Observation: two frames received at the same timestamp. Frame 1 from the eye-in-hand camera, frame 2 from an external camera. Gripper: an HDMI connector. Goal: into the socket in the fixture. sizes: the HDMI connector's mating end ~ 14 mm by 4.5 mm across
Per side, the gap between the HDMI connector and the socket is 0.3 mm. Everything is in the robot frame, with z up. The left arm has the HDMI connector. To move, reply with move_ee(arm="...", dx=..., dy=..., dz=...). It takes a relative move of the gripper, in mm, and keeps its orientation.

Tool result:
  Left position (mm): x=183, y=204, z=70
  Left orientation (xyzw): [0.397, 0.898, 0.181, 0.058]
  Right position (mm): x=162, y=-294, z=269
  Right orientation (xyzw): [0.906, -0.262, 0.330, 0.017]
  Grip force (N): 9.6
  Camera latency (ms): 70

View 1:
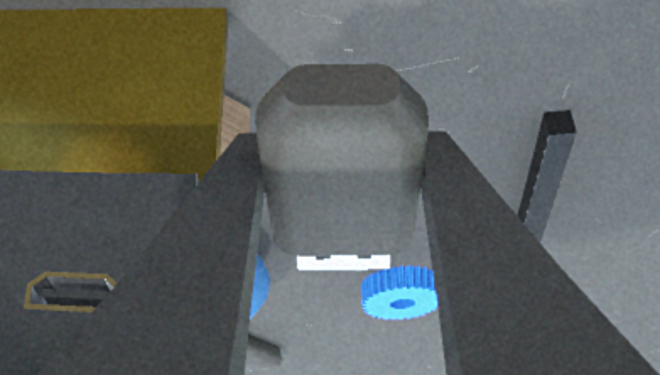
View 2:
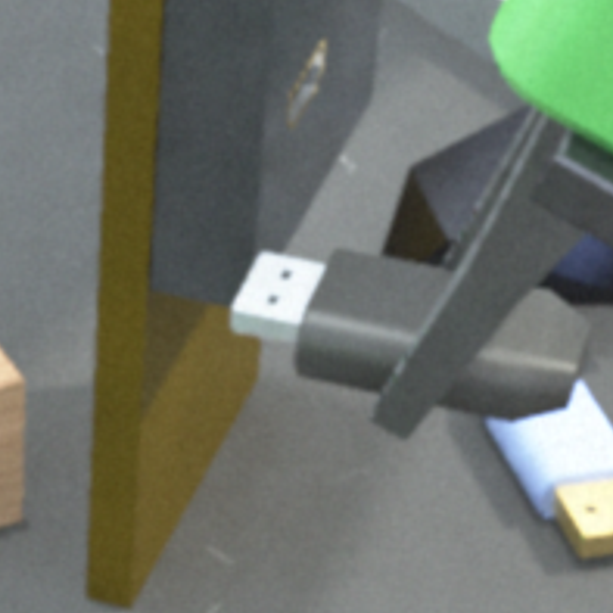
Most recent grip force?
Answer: 9.6 N
